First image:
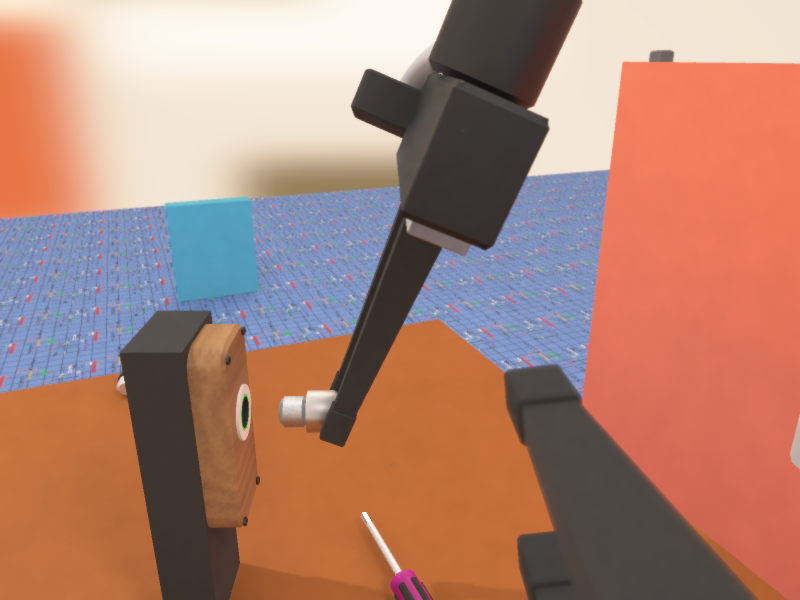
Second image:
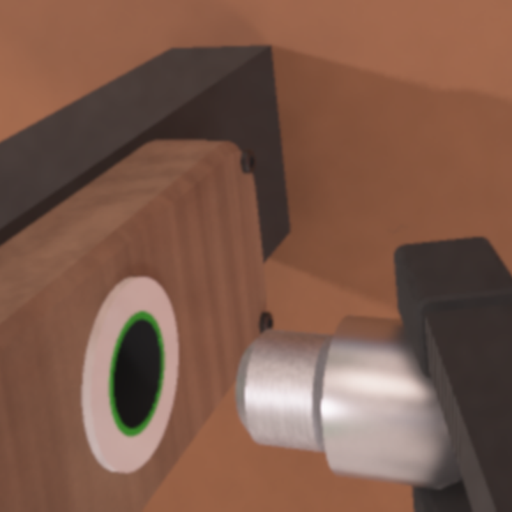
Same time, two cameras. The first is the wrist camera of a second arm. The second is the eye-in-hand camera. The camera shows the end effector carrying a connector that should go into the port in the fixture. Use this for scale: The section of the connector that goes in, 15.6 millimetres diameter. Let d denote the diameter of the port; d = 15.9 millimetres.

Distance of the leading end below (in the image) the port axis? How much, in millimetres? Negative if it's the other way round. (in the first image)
0.0
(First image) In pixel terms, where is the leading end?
[280, 411]
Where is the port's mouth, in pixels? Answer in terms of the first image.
[245, 412]
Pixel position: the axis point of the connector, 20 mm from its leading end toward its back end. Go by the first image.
[319, 411]
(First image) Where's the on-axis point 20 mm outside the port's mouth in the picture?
[284, 411]
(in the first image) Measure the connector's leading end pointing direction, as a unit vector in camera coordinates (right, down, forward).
[-1.00, 0.01, -0.02]
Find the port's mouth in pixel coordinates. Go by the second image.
[138, 373]
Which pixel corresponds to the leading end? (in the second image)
[250, 384]
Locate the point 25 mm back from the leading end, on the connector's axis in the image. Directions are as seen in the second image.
[425, 402]
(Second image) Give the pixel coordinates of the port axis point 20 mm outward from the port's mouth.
[264, 386]
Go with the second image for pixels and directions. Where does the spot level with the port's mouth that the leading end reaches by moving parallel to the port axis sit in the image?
[138, 373]
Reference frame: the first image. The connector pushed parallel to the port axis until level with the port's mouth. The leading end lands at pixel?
[245, 412]
